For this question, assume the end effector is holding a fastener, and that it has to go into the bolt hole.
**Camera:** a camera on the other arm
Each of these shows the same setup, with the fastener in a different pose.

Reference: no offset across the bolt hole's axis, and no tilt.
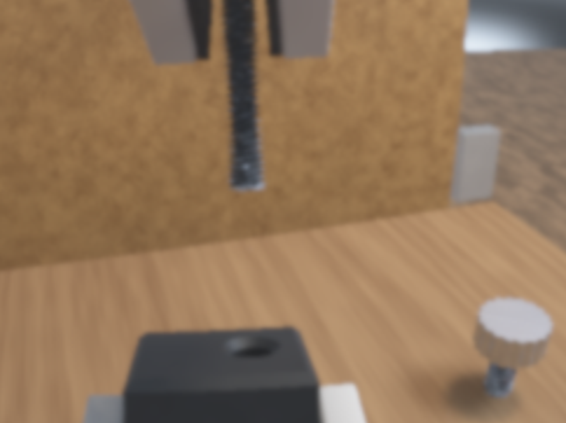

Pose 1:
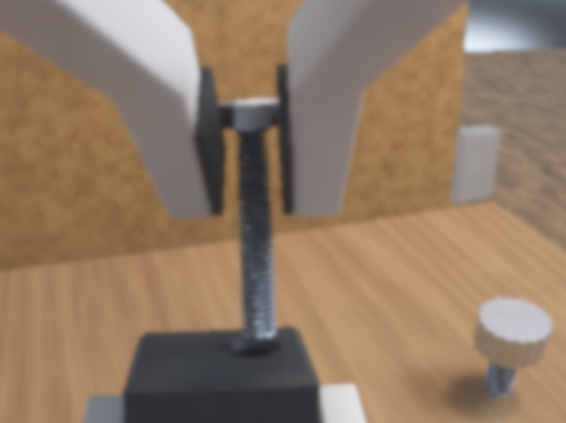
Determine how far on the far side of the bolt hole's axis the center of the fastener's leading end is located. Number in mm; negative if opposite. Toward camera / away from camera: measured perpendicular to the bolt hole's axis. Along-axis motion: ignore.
0.6
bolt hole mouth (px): (251, 346)
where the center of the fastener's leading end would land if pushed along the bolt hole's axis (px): (259, 345)
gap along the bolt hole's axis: 2.2 mm

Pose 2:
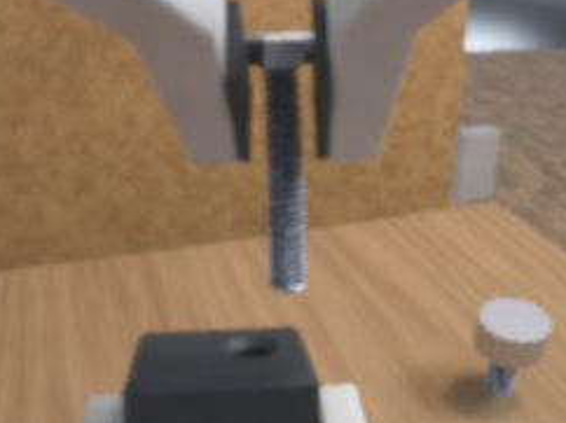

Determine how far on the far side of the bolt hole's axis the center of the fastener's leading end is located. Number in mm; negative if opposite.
-4.1
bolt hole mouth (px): (251, 346)
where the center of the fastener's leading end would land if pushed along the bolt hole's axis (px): (288, 355)
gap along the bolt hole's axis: 11.8 mm

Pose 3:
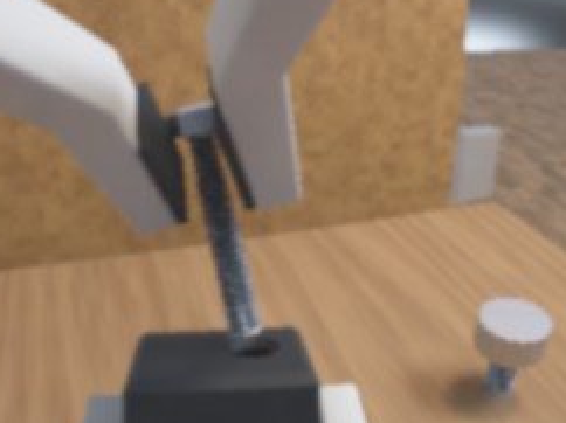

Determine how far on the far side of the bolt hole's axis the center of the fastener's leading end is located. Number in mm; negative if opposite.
1.5
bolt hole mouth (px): (251, 346)
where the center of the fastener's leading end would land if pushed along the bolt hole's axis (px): (245, 343)
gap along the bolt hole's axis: 2.2 mm

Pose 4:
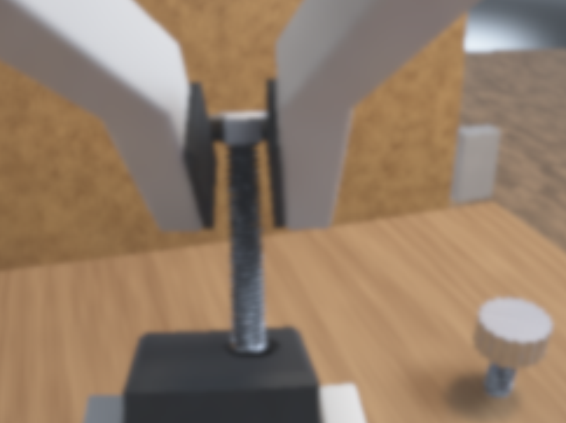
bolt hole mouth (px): (251, 346)
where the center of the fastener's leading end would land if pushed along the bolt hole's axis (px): (248, 346)
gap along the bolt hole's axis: 0.2 mm
